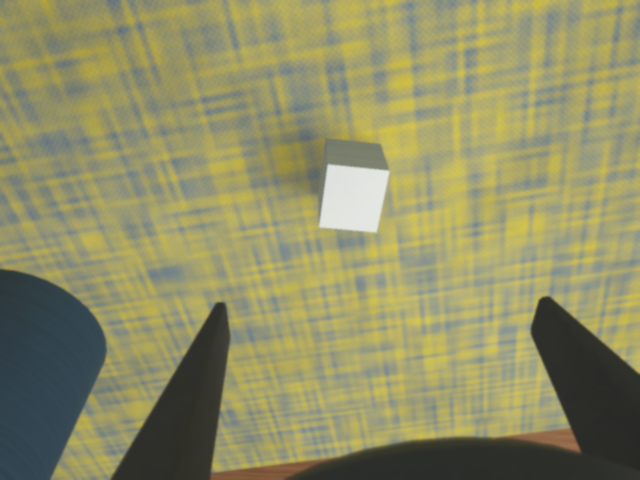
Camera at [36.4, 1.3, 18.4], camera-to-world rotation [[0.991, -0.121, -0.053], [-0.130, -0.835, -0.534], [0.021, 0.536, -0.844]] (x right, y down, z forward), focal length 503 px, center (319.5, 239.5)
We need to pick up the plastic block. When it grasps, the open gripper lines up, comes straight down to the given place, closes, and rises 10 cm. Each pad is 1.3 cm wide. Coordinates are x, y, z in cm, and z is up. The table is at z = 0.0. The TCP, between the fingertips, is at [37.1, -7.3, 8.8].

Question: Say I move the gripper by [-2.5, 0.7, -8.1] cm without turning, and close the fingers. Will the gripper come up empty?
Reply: No

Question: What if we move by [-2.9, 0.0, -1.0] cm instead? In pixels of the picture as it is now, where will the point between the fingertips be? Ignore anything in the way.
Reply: [271, 303]

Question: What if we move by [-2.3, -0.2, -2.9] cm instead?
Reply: [294, 268]

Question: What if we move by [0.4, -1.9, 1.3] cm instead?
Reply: [408, 408]

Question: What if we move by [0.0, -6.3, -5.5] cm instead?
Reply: [375, 344]
